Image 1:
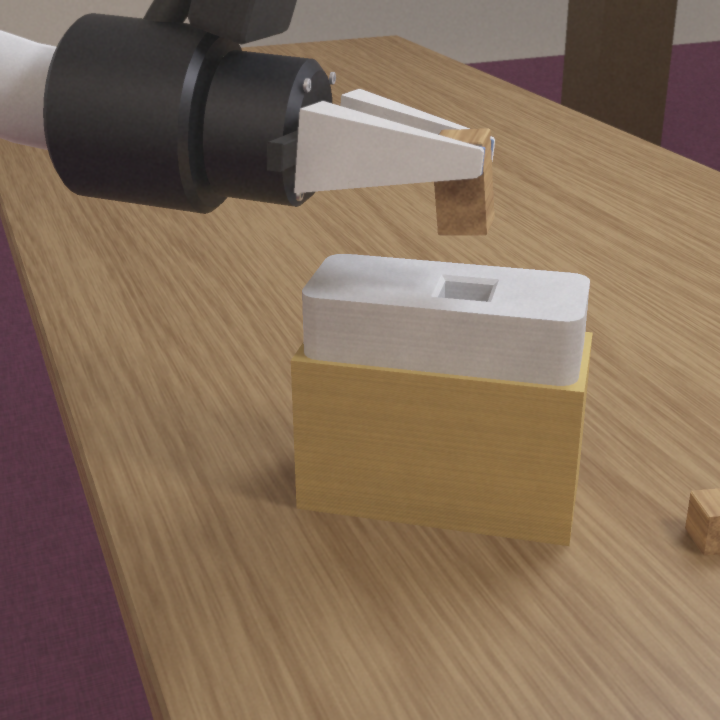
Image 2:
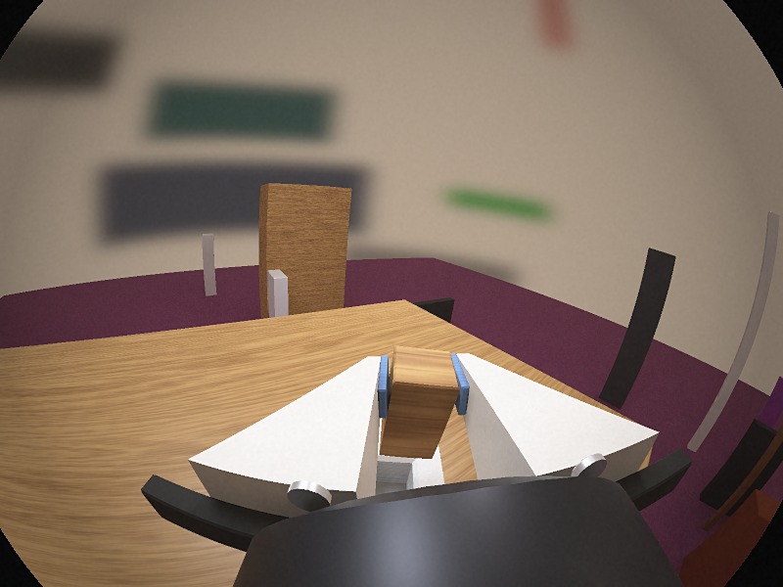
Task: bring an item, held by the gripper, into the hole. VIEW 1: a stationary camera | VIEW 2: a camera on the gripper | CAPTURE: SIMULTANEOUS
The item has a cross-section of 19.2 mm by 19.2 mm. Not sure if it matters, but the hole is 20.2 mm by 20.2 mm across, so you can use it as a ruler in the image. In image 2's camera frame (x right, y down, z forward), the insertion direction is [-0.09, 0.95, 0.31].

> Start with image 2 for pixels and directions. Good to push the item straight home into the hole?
No. Tilt the item's back end 2 deg to the left and 5 deg away from the viewer, pivoting on its bottom. Shift the item 2.4 mm to the left. Then slide it straight in.
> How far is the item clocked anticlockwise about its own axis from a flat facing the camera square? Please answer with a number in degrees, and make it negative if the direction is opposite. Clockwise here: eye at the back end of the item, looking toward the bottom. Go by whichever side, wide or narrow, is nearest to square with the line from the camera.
+13
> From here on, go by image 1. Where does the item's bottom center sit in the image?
[466, 226]
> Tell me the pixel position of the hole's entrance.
[465, 287]
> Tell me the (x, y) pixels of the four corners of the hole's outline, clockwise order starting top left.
[445, 276], [493, 280], [486, 299], [436, 295]
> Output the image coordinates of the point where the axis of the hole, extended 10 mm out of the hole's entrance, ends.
[466, 264]
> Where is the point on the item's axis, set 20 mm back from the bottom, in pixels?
[463, 178]
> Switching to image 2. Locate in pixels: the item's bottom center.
[405, 438]
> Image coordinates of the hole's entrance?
[391, 476]
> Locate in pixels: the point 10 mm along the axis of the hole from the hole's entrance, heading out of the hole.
[393, 463]
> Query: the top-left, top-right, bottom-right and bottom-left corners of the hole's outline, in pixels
[369, 457], [412, 460], [414, 495], [366, 492]
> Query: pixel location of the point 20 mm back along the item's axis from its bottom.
[415, 403]
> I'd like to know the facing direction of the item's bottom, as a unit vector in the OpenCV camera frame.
[-0.12, 0.91, 0.39]
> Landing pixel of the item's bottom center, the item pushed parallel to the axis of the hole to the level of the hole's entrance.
[396, 476]
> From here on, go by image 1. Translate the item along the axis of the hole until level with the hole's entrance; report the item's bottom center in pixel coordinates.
[464, 290]
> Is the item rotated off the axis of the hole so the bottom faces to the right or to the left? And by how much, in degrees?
Right, 5 deg
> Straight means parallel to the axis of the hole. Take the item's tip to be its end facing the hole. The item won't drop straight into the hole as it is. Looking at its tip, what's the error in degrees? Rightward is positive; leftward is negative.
+5°
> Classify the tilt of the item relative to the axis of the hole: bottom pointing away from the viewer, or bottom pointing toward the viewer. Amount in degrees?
Away, 1 deg
